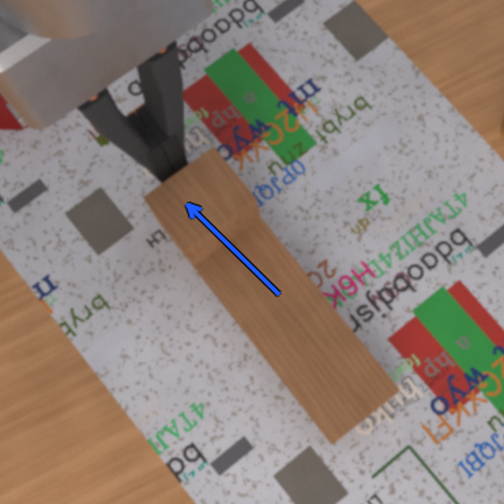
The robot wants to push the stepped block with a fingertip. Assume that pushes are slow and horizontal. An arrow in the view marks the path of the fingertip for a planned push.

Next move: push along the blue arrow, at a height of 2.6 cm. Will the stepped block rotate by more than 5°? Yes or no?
No
